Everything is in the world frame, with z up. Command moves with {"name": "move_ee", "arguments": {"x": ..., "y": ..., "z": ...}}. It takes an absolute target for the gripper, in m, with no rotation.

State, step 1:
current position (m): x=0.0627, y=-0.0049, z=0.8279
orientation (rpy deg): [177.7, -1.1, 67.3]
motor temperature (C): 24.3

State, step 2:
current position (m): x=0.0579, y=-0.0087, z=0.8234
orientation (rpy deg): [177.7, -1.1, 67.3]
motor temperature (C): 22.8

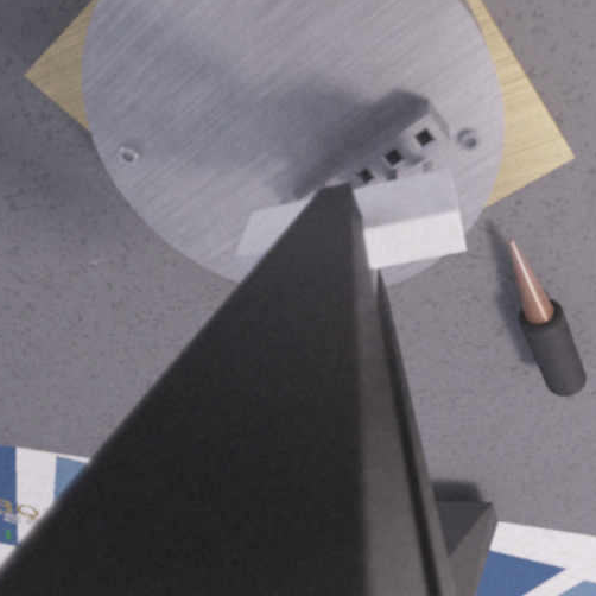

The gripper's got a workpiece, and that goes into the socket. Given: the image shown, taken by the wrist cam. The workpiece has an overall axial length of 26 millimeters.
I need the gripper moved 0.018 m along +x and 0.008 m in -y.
{"name": "move_ee", "arguments": {"x": 0.0759, "y": -0.0167, "z": 0.8234}}

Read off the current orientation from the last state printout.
[177.7, -1.1, 67.3]

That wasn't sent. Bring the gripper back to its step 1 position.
{"name": "move_ee", "arguments": {"x": 0.0627, "y": -0.0049, "z": 0.8279}}
